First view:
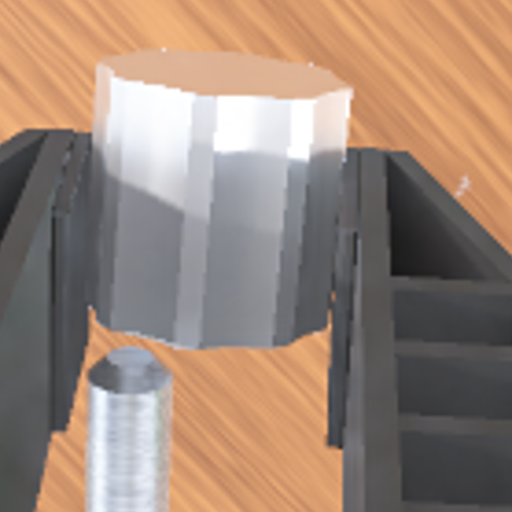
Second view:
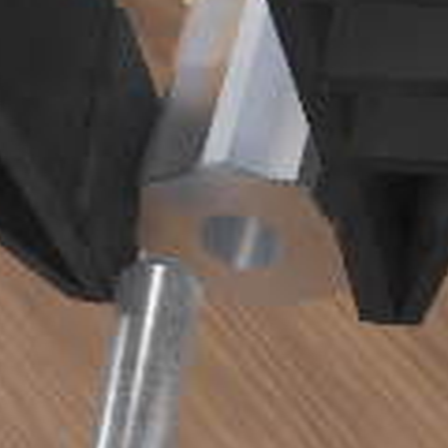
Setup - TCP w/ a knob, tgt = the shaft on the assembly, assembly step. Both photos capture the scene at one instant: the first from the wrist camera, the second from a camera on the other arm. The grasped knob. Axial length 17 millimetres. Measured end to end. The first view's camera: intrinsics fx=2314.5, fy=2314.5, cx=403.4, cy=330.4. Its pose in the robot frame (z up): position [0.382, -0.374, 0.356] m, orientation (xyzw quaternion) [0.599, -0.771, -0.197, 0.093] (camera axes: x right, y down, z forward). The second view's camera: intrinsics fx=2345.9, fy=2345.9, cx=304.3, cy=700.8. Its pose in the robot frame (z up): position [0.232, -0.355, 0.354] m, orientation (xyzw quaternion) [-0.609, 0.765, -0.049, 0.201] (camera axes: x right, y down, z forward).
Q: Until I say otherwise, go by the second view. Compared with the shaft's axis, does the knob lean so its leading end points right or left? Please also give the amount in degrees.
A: left, 4°

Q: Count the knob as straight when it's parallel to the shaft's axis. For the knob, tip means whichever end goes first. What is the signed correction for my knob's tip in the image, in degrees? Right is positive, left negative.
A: 4°

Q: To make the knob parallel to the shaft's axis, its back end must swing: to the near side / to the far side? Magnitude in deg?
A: near side, 8°

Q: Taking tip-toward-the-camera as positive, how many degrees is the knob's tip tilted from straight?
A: 8 degrees
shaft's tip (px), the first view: (130,356)
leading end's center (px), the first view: (205,315)
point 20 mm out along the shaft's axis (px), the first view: (136,87)
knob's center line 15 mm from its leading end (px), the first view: (222,105)
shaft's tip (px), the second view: (163,266)
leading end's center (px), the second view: (241,242)
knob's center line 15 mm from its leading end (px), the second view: (284,81)
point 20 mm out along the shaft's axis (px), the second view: (208,25)
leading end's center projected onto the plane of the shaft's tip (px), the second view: (235,279)
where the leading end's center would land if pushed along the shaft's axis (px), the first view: (204,353)

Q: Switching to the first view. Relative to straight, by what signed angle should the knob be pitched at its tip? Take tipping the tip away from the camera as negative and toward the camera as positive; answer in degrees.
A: -9°

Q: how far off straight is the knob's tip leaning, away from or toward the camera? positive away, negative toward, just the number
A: -9°
